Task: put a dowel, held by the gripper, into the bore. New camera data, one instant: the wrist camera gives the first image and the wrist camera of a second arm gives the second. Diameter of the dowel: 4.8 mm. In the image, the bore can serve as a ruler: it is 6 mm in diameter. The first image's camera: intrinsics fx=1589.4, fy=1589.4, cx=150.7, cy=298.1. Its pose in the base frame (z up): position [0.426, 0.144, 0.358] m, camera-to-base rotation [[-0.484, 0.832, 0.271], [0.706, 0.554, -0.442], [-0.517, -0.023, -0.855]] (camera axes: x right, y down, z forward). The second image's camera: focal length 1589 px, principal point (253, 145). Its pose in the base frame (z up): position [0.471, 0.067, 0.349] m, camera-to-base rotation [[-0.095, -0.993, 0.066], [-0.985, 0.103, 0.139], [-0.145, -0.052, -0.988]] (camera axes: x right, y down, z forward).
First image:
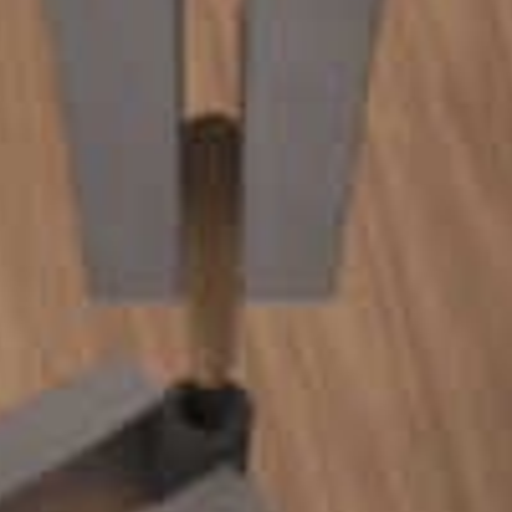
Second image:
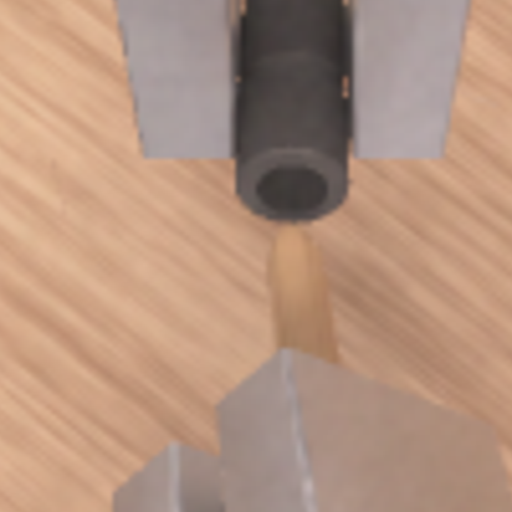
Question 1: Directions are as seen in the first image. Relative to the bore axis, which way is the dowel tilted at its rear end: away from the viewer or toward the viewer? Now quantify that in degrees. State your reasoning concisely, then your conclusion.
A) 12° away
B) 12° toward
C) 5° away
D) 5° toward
If it were straight, the dowel would be seen about 38° from end-on
It's seen about 43° from end-on
Its rear end leans 43 - 38 = 5° away from the viewer, so its tip points toward the viewer
Answer: C
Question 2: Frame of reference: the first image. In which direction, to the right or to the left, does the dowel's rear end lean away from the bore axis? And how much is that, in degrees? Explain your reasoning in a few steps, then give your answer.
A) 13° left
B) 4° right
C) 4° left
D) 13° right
Tip at (211, 376)
30 mm back along its center line: (211, 137)
If it were straight, that would be at (234, 157)
The difference has a component of 25.6 px to the left
At about 11.82 px/mm, that's 25.6 / 11.82 = 2.2 mm
Its rear end leans asin(2.2 / 30) = 4° that way, so its tip points to the right
Answer: C
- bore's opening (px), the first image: (207, 408)
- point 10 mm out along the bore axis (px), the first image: (214, 345)
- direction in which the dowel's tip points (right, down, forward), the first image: [0.03, 0.71, 0.70]
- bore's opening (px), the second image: (292, 189)
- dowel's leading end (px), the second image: (292, 237)
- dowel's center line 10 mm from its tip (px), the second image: (305, 337)
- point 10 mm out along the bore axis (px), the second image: (291, 284)
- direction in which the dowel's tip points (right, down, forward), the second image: [-0.08, -0.72, 0.69]
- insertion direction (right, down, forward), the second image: [0.02, -0.73, 0.69]
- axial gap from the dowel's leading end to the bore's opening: 5.2 mm
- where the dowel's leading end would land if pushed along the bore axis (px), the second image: (292, 189)
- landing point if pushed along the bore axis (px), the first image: (207, 408)
